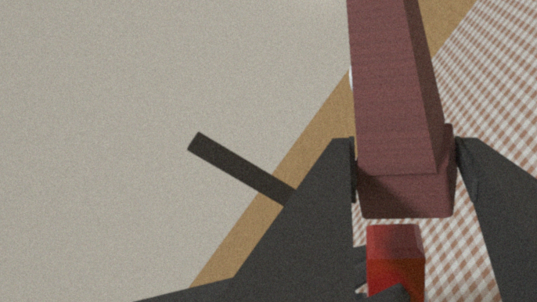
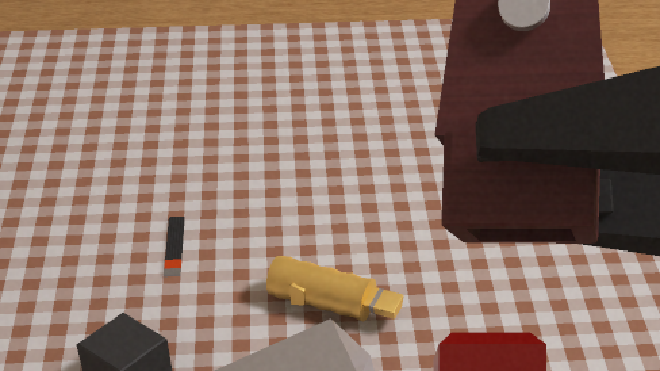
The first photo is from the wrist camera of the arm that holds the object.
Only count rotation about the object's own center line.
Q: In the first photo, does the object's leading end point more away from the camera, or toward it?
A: away

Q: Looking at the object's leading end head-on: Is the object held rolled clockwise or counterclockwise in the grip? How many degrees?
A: counterclockwise, 13°

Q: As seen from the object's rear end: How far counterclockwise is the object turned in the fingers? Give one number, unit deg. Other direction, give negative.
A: -13
